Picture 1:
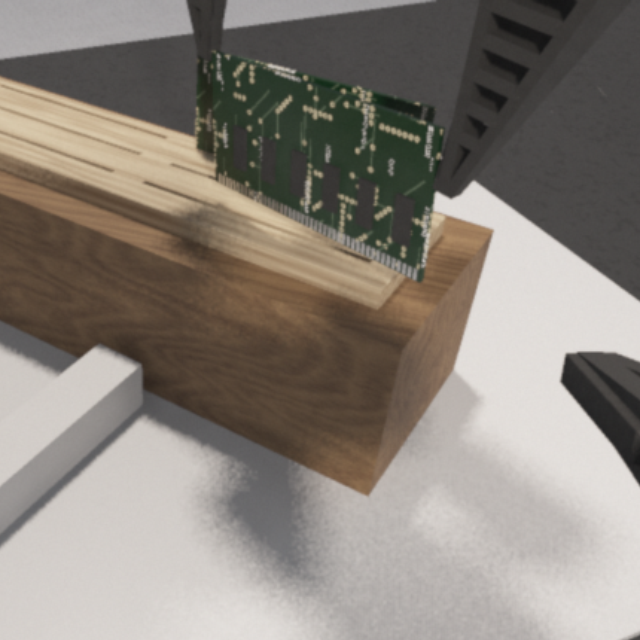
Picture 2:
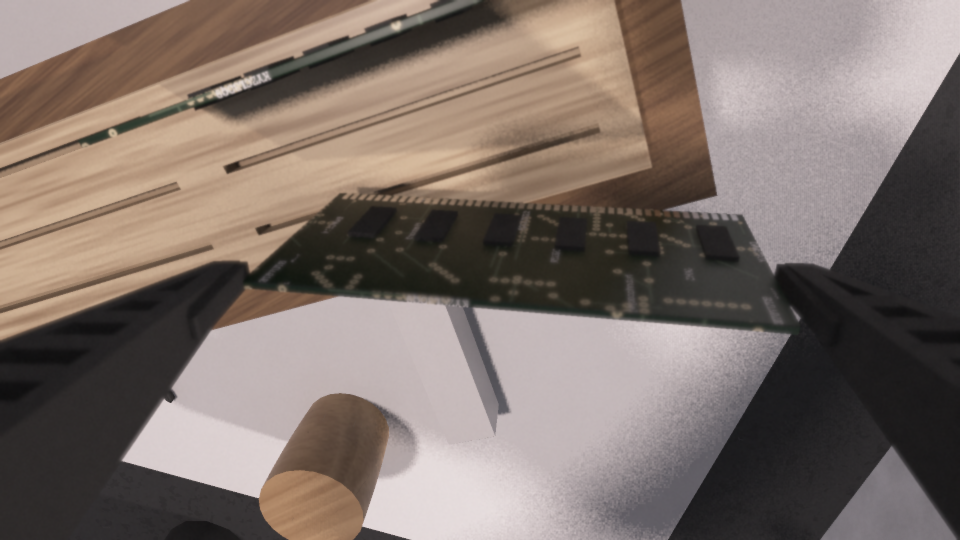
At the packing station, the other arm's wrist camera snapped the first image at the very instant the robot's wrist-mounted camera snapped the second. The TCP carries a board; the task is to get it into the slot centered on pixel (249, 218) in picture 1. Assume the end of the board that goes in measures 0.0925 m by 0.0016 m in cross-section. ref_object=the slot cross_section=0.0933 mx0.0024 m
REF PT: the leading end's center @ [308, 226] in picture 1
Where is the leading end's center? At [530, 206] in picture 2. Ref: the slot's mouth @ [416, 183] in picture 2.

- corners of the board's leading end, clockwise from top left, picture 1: [219, 184], [223, 182], [416, 278], [413, 280]
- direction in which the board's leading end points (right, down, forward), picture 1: [0.06, 0.80, 0.60]
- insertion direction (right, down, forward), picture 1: [-0.01, 0.76, 0.65]
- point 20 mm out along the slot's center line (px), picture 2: [398, 211]
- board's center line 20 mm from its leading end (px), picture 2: [519, 241]
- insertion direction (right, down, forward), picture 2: [0.10, -0.44, 0.89]
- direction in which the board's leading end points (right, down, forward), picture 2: [0.18, -0.45, 0.87]
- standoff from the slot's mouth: 11.4 mm
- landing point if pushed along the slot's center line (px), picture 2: [531, 190]
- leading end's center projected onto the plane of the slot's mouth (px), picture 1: [304, 256]
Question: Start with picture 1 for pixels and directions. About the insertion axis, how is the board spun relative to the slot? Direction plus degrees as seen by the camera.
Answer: CW 18.2°
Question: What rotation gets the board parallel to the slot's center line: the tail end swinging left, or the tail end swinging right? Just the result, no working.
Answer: right
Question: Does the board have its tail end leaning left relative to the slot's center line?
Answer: yes
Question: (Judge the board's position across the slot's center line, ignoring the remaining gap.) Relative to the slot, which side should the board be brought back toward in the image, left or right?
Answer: Left
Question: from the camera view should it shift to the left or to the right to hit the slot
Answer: to the left
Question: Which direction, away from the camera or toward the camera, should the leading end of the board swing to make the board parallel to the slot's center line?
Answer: away
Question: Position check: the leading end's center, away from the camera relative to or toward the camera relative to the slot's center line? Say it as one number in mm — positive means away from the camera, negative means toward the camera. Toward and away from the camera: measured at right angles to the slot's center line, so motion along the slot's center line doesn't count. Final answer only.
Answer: -21.1
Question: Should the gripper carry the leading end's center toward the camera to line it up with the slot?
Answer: no
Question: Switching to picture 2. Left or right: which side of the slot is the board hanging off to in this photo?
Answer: right
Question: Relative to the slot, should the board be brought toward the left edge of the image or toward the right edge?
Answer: It should be brought toward the left edge.
